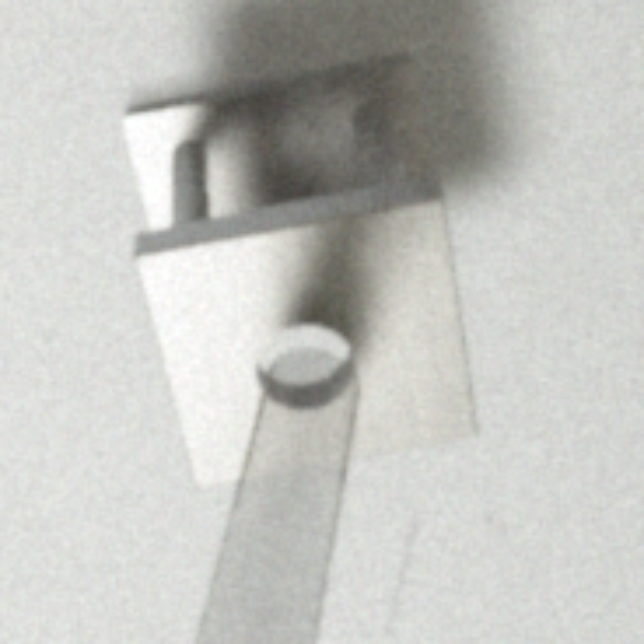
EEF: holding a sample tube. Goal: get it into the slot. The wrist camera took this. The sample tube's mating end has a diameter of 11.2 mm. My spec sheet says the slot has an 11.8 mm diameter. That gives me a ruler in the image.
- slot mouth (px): [304, 368]
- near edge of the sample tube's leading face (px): [308, 347]
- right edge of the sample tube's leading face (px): [356, 383]
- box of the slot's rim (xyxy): [254, 326, 354, 410]
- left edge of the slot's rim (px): [255, 375]
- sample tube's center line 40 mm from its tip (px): [264, 608]
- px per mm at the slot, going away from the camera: 7.1
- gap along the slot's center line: 3.3 mm
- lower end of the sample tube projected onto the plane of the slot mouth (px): [311, 369]
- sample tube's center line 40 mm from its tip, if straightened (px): [342, 611]
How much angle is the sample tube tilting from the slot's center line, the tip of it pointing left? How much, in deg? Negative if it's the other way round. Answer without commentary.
-11
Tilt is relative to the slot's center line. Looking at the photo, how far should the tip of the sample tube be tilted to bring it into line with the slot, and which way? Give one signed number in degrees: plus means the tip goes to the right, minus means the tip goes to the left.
-11°
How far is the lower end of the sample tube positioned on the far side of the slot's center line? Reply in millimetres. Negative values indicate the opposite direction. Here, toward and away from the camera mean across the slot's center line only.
0.2
